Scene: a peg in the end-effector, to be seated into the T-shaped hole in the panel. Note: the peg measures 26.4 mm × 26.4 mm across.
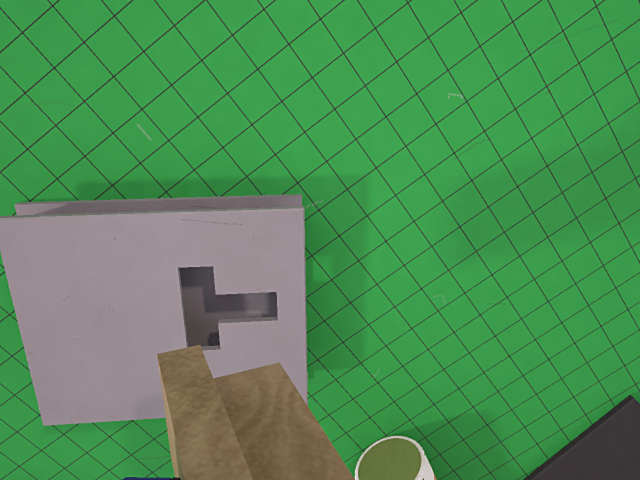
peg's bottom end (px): [224, 392]
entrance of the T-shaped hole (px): [230, 308]
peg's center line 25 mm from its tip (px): [255, 467]
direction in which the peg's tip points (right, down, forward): [-0.39, -0.29, 0.88]
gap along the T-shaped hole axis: 36.5 mm
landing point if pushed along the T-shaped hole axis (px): [235, 313]
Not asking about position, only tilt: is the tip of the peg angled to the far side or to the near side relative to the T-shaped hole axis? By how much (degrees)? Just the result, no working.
far side, 5.8 degrees
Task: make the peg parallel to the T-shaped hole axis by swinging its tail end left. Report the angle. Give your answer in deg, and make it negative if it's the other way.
17.0
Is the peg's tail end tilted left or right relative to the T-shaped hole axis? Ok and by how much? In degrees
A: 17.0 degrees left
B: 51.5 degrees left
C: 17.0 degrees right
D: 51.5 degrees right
C
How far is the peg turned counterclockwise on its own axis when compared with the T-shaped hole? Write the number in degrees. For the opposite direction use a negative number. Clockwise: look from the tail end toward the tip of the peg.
0.2
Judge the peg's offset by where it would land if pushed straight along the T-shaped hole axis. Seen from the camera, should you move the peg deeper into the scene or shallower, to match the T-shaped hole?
Shallower
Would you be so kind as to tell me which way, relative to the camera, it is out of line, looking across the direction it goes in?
Away from the camera
